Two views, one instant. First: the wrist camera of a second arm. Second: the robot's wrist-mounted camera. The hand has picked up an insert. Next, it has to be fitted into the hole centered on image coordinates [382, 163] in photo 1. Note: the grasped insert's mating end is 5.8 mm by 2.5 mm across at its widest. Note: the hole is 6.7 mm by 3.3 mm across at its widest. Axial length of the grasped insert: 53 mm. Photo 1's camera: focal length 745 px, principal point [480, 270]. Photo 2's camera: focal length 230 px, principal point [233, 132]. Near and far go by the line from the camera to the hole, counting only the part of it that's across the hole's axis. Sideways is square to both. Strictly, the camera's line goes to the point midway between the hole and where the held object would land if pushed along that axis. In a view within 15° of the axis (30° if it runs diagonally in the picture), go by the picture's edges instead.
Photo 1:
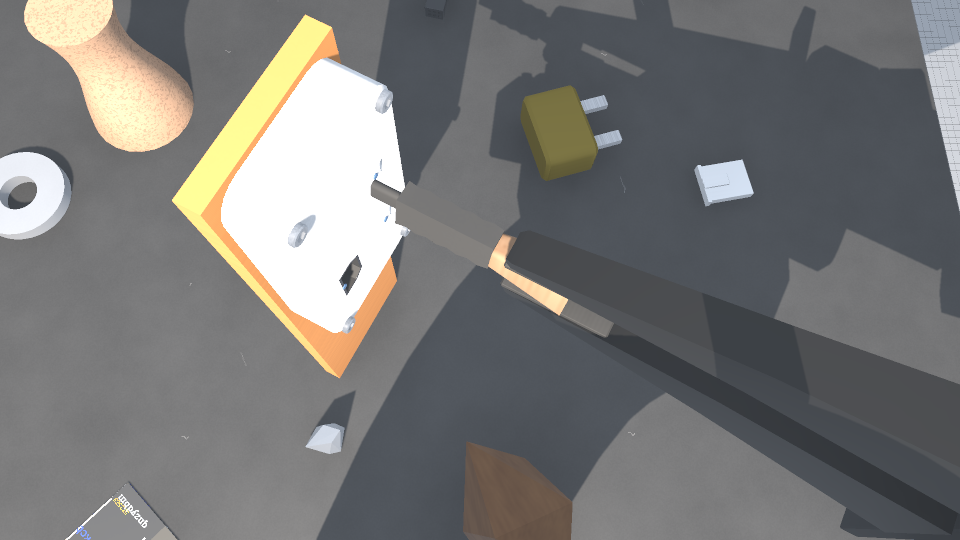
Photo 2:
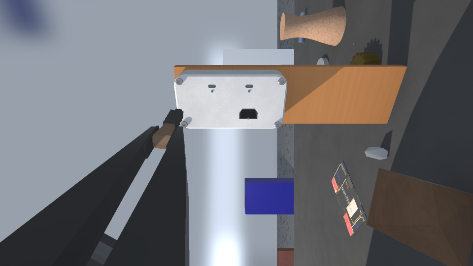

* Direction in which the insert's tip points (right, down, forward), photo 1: [-0.89, -0.45, 0.10]
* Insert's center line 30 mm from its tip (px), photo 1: [483, 243]

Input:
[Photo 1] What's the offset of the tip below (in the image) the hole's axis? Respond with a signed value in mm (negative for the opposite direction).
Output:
6.8
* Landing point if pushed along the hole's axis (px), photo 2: [181, 105]
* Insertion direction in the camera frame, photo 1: [-0.89, -0.45, 0.12]

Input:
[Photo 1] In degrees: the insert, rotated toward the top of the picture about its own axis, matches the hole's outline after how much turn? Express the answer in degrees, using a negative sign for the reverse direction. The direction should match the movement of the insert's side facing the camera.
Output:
-10.1
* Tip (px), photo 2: [178, 110]
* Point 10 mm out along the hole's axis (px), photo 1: [413, 178]

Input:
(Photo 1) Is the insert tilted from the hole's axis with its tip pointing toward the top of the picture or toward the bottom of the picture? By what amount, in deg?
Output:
Up, 0.3°
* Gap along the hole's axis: 10.5 mm
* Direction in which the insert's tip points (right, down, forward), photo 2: [-0.01, -0.47, 0.88]
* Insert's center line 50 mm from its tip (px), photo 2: [163, 139]
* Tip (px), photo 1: [372, 187]
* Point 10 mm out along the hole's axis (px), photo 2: [210, 89]

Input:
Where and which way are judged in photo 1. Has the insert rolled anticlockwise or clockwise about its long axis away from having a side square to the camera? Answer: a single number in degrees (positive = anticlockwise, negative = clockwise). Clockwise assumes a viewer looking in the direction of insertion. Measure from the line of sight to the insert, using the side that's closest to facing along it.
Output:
-29.0

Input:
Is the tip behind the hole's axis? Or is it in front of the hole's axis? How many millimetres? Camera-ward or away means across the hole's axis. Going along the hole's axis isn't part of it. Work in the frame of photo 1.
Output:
In front, 32.7 mm

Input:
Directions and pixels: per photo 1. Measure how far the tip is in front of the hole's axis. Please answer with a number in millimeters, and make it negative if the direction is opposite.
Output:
32.7
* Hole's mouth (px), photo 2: [211, 86]

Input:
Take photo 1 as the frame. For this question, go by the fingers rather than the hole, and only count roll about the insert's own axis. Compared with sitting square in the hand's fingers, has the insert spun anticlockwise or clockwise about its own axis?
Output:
Clockwise
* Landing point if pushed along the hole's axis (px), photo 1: [335, 168]

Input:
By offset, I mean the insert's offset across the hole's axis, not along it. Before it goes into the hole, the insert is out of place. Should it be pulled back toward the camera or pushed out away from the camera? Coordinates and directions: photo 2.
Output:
Pulled back
